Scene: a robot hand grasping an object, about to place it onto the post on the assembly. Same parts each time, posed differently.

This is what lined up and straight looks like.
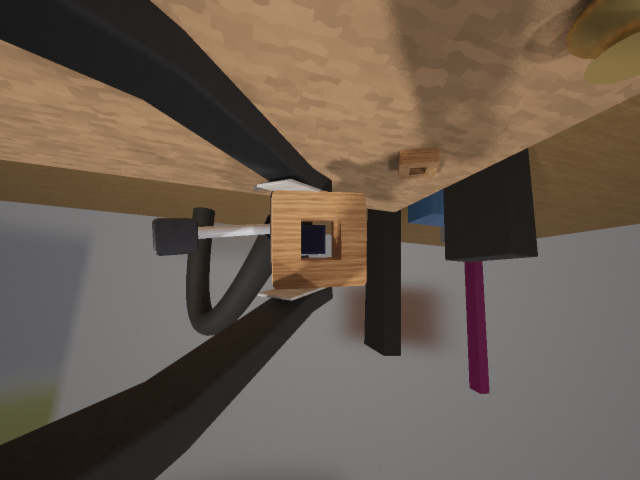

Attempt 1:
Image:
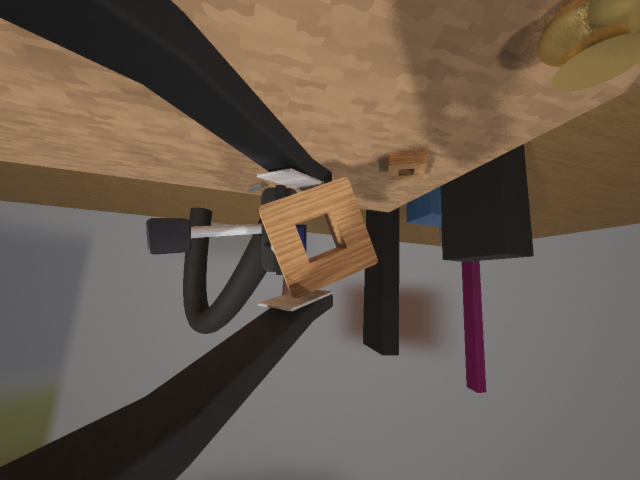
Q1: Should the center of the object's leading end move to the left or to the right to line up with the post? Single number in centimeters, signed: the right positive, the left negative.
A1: -1.02
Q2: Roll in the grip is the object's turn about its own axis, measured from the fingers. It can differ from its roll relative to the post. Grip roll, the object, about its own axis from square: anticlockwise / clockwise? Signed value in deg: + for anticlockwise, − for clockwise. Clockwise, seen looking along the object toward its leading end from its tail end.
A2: 20
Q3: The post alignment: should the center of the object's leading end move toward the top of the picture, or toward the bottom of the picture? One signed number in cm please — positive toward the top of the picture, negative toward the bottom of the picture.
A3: -0.06
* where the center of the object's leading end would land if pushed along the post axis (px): x=308, y=237

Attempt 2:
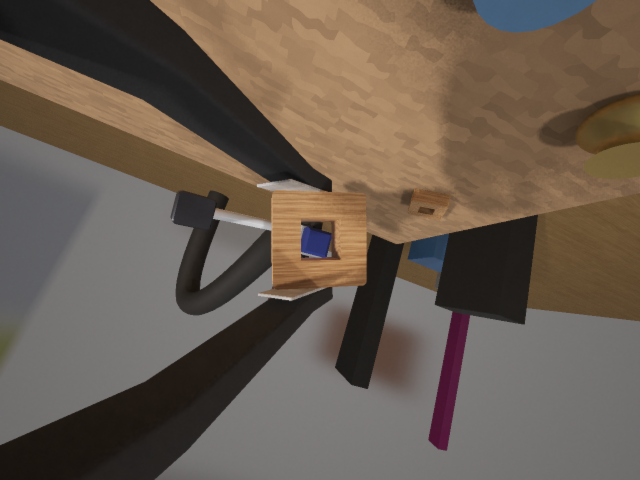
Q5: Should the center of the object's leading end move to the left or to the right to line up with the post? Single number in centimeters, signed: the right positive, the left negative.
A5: 0.77
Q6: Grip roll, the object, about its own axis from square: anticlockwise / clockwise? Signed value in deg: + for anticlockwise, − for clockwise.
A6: 0
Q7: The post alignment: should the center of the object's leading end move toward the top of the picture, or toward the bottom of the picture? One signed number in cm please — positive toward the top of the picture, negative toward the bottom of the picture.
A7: -0.20
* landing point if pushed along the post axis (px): x=306, y=239

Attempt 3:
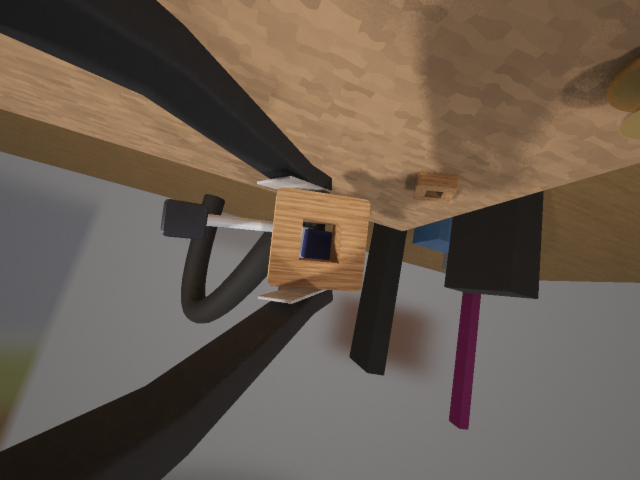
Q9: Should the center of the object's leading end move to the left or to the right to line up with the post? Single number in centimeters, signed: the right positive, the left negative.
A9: 0.59
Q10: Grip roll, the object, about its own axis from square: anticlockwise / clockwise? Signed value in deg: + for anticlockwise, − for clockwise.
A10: -7
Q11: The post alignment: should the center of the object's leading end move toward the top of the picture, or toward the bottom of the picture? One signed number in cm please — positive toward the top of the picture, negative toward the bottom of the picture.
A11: -0.31
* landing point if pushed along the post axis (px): x=312, y=240
